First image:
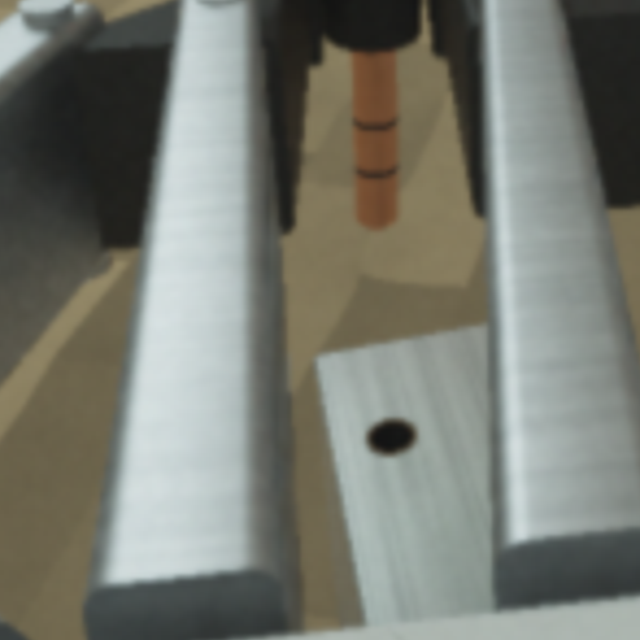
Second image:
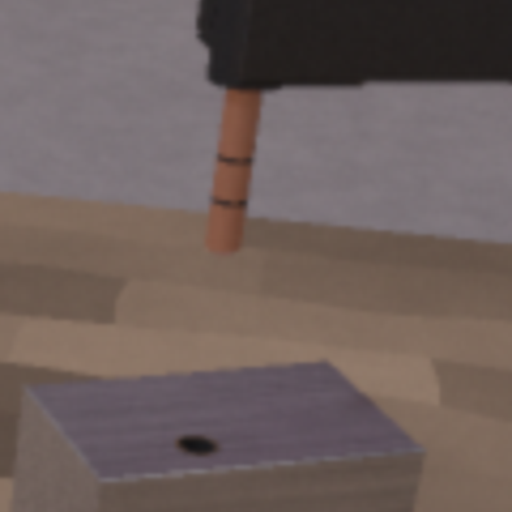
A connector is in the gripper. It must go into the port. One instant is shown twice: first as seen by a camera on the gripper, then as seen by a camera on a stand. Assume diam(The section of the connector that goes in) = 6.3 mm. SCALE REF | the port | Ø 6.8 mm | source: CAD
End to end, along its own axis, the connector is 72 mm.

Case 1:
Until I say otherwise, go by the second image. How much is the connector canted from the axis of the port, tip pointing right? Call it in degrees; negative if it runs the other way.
+0.7
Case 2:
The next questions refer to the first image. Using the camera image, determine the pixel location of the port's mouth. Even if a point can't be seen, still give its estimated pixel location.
(391, 436)
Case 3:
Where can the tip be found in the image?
(377, 221)
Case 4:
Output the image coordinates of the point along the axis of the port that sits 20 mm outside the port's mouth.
(384, 329)
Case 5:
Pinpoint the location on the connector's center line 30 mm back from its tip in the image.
(373, 33)
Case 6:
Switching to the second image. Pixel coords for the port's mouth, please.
(197, 445)
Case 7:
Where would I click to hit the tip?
(222, 250)
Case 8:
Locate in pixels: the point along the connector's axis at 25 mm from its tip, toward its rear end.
(241, 110)
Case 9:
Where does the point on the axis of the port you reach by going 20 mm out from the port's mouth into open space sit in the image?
(212, 345)
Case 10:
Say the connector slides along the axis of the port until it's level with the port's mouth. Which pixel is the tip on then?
(192, 445)
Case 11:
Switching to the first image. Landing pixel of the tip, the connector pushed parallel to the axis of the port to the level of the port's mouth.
(391, 432)
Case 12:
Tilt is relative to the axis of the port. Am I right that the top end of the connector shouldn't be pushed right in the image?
Yes
